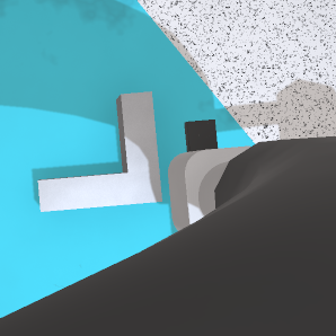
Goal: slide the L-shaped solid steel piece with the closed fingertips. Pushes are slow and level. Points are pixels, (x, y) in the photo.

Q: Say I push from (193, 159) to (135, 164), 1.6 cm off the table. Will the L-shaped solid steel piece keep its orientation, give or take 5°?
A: Yes
